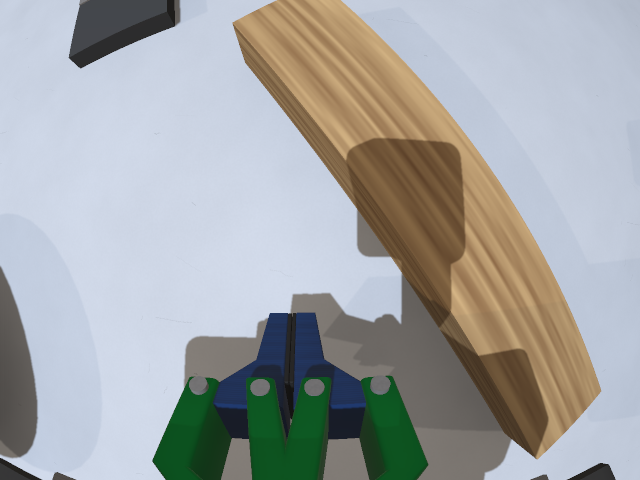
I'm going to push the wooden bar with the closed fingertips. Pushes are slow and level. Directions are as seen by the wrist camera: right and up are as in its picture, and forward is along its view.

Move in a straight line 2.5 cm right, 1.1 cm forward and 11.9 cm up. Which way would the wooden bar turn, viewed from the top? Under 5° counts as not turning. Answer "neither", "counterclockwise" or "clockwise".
clockwise

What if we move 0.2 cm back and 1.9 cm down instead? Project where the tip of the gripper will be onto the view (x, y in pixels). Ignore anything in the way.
[295, 391]

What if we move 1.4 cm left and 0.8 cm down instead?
[250, 357]
